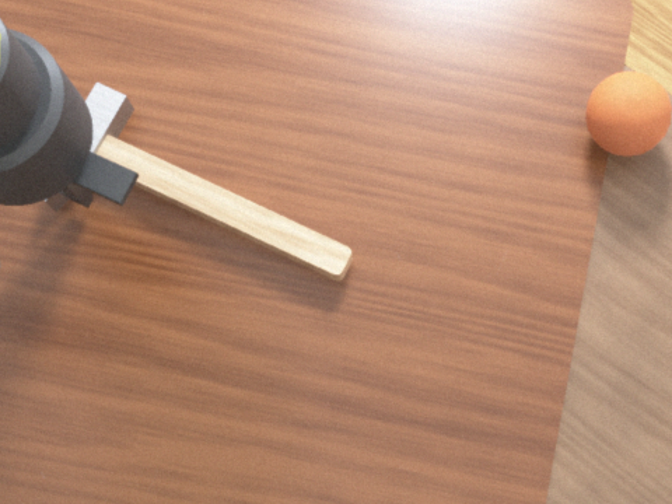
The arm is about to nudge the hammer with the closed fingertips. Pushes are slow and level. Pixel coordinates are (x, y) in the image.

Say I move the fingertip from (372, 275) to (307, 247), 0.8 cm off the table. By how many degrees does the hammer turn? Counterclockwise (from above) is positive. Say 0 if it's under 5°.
0
